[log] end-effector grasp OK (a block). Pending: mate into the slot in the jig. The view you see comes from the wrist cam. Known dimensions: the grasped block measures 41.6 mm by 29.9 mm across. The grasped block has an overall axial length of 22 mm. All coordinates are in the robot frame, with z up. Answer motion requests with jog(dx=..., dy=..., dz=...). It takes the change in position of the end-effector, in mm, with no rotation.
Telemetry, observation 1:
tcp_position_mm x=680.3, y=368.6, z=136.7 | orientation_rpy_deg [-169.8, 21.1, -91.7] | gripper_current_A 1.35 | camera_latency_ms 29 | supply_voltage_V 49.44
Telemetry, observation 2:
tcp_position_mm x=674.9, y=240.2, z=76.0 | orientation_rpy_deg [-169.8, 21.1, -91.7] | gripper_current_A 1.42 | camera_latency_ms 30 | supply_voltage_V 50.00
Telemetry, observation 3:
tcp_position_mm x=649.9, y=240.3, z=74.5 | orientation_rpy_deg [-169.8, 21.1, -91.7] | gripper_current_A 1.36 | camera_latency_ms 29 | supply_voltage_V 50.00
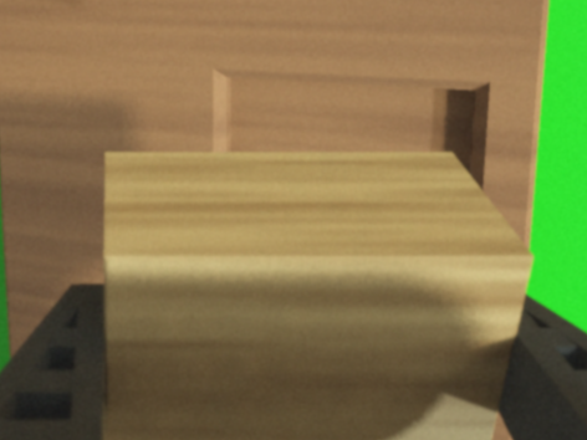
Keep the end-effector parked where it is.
jog(dx=0.0, dy=0.0, dz=0.0)
